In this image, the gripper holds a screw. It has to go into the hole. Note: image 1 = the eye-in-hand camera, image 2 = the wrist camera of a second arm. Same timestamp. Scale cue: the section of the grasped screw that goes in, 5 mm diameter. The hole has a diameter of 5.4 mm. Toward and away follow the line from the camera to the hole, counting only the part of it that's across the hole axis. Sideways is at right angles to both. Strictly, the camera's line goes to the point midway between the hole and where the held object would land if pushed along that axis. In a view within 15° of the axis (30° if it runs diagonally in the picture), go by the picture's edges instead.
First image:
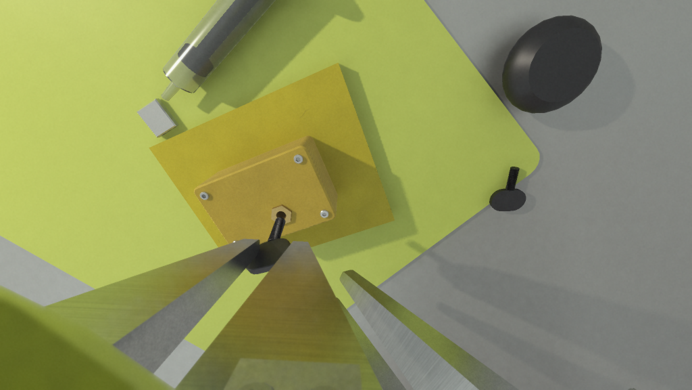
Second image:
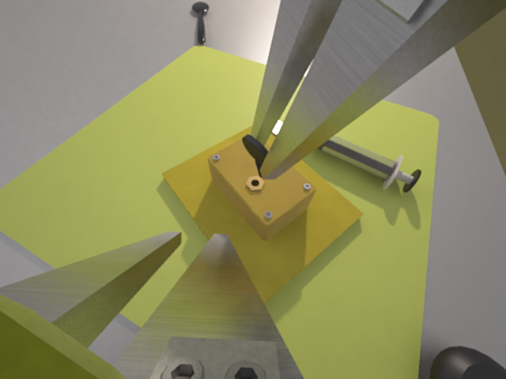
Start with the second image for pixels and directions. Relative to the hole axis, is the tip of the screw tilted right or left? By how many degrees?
Right, 11 degrees
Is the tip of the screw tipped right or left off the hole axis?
Right
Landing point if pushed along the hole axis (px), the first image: [285, 209]
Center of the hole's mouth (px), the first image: [281, 215]
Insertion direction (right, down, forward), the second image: [-0.03, 0.53, 0.84]
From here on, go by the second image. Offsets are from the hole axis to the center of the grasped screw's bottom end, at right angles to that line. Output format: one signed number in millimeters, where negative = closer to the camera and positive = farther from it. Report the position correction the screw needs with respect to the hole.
1.3
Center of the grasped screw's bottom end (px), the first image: [280, 220]
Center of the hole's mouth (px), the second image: [255, 182]
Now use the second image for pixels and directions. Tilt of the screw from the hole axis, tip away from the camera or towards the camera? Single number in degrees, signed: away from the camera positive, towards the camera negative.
3
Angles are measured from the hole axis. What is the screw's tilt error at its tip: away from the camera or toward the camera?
The tip is off by 3° away from the camera.
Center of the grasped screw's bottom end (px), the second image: [263, 174]
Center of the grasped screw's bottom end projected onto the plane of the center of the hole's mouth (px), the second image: [261, 185]
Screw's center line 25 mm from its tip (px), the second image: [256, 146]
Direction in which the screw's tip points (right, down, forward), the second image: [0.18, 0.49, 0.85]
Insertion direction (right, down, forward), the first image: [0.03, -0.40, 0.92]
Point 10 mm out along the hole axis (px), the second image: [255, 173]
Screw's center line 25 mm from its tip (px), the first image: [266, 262]
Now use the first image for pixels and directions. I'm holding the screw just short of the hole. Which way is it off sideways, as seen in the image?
Right.
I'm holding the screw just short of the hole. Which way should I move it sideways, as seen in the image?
Left.
